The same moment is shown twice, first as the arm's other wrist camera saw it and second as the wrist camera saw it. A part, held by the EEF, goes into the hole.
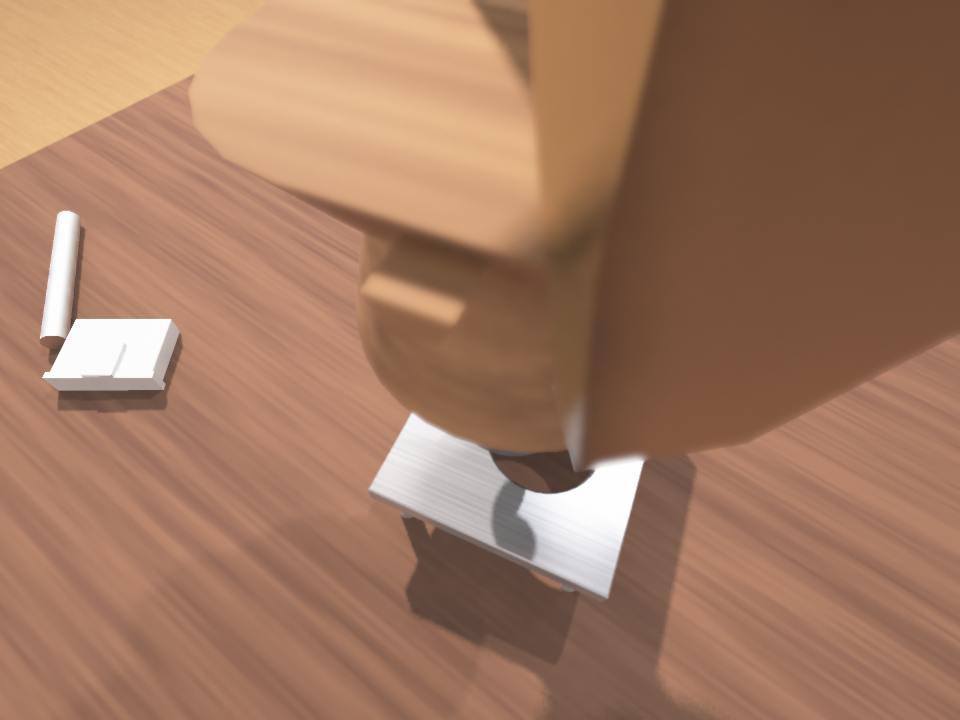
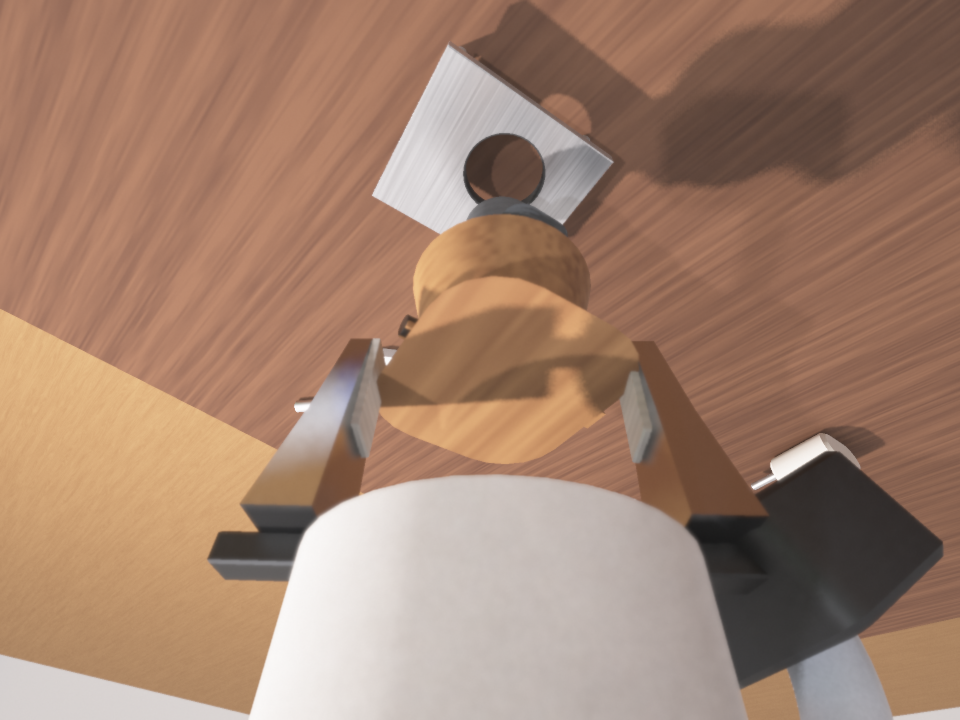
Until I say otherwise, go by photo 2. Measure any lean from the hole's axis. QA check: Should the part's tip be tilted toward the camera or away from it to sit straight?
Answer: The tip should be tilted 3° away from the camera.
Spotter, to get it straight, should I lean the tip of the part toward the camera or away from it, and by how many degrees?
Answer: Away from the camera, 3°
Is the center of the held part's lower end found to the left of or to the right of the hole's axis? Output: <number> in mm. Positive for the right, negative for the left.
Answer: -0.4
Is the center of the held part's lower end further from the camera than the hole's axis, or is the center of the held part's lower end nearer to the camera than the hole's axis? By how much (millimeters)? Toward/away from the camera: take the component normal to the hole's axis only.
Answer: 10.1 mm further
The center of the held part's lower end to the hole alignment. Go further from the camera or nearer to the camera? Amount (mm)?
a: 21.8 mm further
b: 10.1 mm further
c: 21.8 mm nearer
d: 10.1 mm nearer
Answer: d
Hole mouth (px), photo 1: [544, 436]
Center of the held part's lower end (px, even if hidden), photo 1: [511, 402]
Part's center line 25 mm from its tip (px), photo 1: [519, 332]
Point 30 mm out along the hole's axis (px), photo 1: [569, 371]
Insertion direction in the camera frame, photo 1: [-0.05, 0.54, 0.84]
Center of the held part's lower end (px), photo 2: [501, 229]
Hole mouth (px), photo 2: [504, 175]
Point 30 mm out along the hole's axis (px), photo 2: [503, 216]
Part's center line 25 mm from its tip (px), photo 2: [501, 274]
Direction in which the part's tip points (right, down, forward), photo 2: [0.04, -0.71, 0.70]
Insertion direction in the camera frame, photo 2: [0.04, -0.68, 0.74]
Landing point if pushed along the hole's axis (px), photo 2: [502, 203]
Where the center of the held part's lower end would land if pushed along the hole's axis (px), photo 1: [503, 440]
